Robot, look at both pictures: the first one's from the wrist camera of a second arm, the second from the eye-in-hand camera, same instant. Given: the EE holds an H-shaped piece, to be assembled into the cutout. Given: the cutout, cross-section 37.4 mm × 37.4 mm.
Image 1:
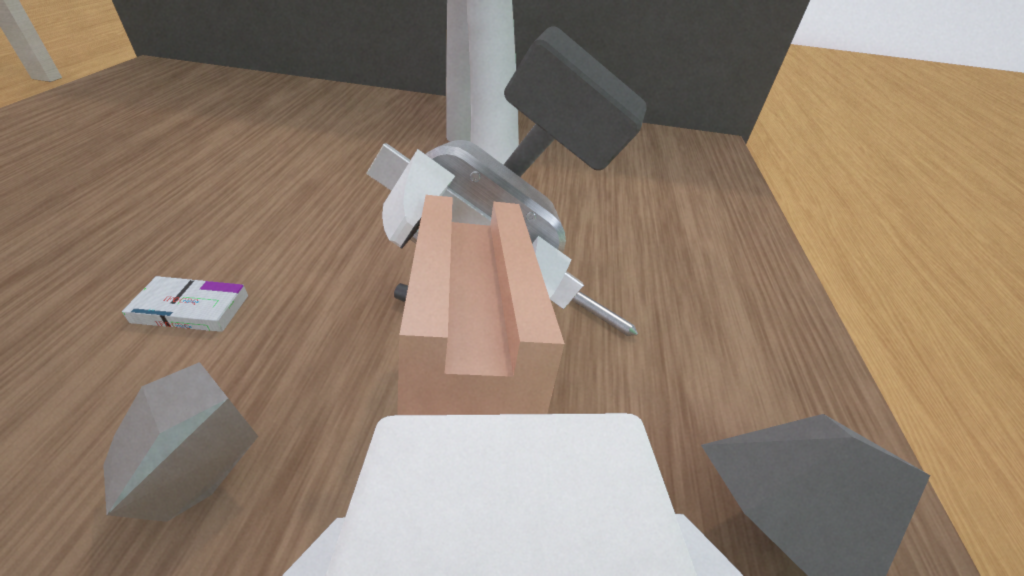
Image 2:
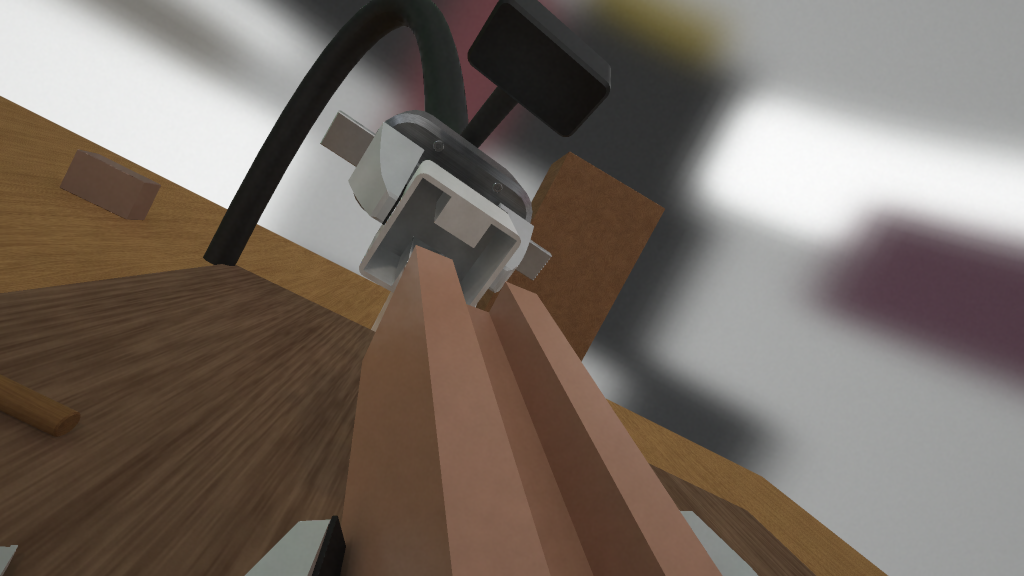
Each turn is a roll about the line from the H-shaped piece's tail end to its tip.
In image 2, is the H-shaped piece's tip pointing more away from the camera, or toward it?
away
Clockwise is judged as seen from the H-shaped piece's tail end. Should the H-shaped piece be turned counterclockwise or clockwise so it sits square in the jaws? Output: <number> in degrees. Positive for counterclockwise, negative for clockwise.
28
